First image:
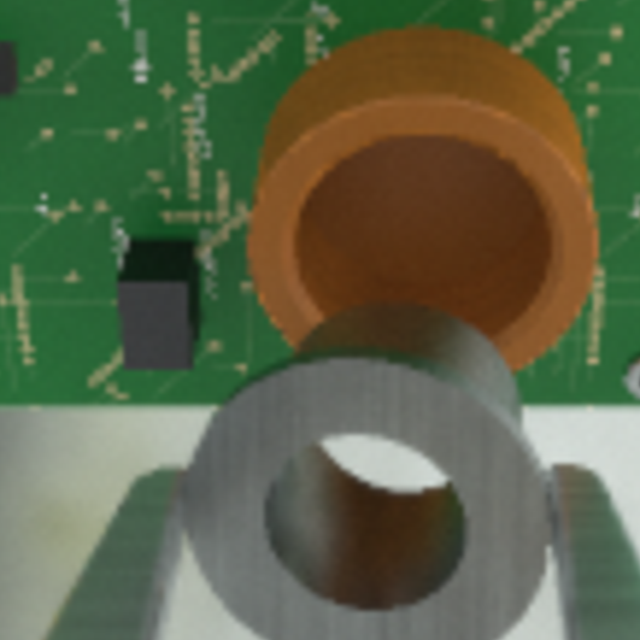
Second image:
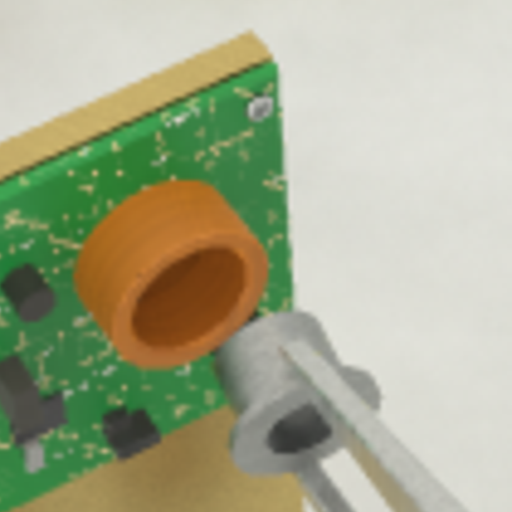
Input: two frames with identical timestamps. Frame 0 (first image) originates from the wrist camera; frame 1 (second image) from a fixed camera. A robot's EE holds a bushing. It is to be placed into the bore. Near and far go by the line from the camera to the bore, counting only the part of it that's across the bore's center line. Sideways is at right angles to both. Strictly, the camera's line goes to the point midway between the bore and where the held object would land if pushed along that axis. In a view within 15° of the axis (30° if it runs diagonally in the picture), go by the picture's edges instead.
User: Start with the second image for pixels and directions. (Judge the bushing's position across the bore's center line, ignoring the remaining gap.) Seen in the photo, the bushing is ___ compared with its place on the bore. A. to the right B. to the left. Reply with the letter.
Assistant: A
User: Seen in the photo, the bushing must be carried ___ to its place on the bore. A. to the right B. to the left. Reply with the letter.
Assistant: B
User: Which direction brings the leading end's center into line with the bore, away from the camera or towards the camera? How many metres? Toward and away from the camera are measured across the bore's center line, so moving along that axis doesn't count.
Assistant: towards, 0.004 m
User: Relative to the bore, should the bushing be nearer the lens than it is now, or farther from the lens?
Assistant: Nearer
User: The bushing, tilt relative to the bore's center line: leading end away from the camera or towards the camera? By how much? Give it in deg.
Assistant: towards, 5 degrees
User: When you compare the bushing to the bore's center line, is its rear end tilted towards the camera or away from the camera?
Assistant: away
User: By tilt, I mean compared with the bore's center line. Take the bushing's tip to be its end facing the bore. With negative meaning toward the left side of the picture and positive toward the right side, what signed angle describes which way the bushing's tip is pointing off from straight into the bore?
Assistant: +10°
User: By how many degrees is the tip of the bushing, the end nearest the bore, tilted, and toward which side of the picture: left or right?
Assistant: 10° to the right
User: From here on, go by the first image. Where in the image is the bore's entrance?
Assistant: (423, 255)
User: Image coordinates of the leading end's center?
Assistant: (399, 411)
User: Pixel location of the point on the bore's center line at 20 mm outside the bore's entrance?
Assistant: (423, 387)
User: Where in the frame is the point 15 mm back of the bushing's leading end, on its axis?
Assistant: (369, 509)
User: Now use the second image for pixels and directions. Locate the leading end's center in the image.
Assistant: (267, 348)
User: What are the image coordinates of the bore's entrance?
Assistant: (192, 302)
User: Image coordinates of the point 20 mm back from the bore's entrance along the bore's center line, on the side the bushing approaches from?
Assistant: (250, 376)
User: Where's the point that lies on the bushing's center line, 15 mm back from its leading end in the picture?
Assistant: (302, 417)
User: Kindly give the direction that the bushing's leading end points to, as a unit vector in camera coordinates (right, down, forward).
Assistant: [-0.35, -0.71, 0.61]
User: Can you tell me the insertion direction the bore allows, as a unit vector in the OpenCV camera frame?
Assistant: [-0.45, -0.57, 0.68]
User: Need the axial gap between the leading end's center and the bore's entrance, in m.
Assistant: 0.015 m
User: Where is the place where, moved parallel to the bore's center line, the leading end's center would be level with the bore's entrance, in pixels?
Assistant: (224, 294)
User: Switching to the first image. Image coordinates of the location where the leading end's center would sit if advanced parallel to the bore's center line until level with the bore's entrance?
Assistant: (401, 314)
